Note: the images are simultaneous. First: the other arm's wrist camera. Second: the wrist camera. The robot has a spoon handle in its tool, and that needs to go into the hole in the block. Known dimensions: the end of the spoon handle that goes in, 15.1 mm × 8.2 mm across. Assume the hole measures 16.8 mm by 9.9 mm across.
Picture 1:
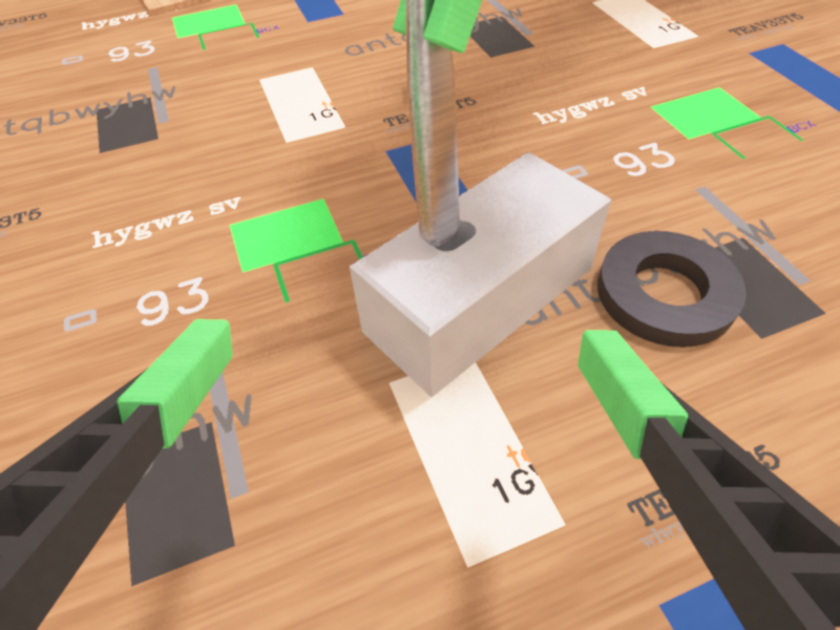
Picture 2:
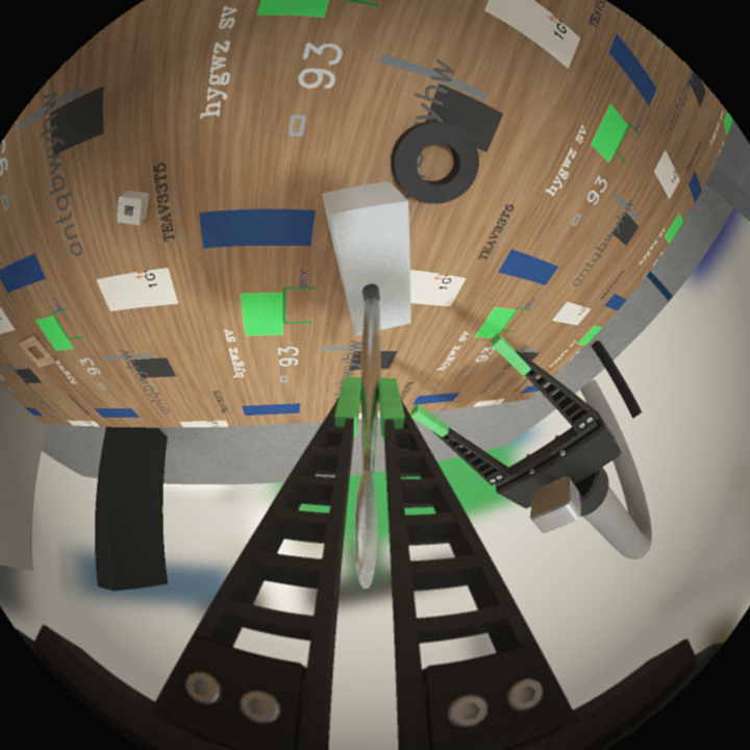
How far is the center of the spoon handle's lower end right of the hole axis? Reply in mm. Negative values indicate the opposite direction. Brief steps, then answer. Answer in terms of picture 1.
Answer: Leading end at (440, 239), hole at (454, 235)
Gap along the axis ≈ 2.0 mm
Pushed straight in, it lands at (440, 244)
Its miss has a component of 13.7 px left
Scale that way ≈ 3.01 px/mm
Offset = 13.7 / 3.01 = 4.6 mm
Answer: -4.6
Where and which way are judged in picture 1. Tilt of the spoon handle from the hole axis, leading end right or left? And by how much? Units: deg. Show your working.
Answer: Leading end at (440, 239)
50 mm back along its center line: (431, 80)
If it were straight, that would be at (439, 99)
The difference has a component of 9.2 px left
At about 3.77 px/mm, that's 9.2 / 3.77 = 2.4 mm
Its rear end leans asin(2.4 / 50) = 3° that way, so its leading end points right
Answer: Right, 3°
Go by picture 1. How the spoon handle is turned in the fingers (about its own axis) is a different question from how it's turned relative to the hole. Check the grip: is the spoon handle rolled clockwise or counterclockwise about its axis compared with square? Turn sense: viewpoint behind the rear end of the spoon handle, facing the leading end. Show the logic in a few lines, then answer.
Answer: Across its leading end, its midline runs from (430, 245) to (450, 234)
Square in the fingers, that would run from (428, 244) to (451, 235)
So it's rolled about 10° counterclockwise
Answer: Counterclockwise
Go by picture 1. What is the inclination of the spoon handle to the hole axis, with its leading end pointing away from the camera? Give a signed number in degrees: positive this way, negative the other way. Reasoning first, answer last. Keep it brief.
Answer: If it were straight, the spoon handle would be seen about 46° from end-on
It's seen about 60° from end-on
Its rear end leans 60 - 46 = 14° farther from the camera, so its leading end points closer to the camera
Answer: -14
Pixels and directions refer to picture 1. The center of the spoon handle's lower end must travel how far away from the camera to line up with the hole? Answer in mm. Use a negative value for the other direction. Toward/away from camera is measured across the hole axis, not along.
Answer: +4.0
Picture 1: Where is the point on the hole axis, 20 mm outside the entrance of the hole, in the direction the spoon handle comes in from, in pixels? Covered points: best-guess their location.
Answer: (455, 188)
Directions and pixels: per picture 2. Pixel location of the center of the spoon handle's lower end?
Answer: (372, 304)
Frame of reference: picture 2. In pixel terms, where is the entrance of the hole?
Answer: (371, 294)
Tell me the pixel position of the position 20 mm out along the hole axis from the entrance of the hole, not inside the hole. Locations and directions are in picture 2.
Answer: (378, 318)
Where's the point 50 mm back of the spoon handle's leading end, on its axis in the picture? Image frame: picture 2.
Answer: (370, 368)
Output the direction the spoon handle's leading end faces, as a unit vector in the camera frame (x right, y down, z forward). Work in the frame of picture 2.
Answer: [0.01, -0.77, 0.64]
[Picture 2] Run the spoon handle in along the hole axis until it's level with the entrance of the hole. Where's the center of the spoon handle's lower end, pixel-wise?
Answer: (372, 302)
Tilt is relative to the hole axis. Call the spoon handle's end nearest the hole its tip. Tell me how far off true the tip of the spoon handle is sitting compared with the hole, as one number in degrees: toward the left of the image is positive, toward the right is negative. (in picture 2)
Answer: -11°
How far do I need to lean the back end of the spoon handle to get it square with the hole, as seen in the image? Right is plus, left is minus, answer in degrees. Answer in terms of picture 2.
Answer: 11°
